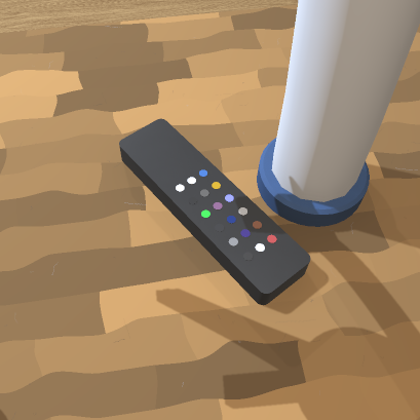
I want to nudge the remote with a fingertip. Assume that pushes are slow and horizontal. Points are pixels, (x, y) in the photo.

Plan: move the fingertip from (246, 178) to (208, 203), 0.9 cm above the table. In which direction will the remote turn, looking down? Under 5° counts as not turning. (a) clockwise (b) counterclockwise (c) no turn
c

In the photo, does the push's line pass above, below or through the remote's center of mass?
Through it

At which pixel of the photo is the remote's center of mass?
(207, 203)

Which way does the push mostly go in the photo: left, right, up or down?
left
